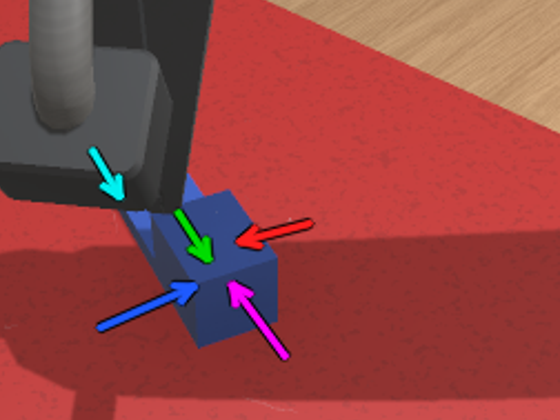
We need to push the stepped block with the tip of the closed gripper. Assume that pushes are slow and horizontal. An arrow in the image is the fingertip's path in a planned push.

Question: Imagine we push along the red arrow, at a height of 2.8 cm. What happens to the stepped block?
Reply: It slides, and turns clockwise by about 10° (seen from above).
